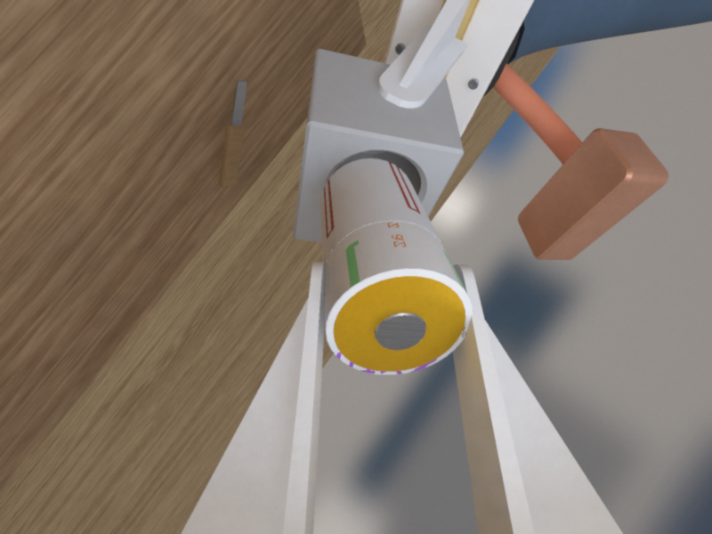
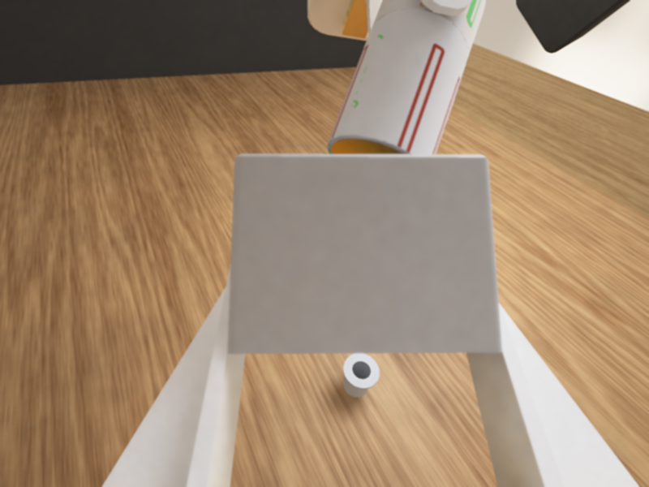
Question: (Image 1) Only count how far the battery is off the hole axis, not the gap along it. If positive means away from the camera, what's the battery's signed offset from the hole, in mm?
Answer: -2.4 mm
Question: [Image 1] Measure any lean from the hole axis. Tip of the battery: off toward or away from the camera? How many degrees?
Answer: Away, 19.3°
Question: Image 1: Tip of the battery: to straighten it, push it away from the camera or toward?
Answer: Toward
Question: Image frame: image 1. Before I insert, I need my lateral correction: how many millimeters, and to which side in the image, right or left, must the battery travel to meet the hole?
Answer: 3.1 mm, right
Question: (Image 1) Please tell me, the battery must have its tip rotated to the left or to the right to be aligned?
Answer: To the right.
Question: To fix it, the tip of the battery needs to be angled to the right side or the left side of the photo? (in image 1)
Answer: It needs to be angled to the right side.
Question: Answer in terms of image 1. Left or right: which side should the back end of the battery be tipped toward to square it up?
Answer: Left
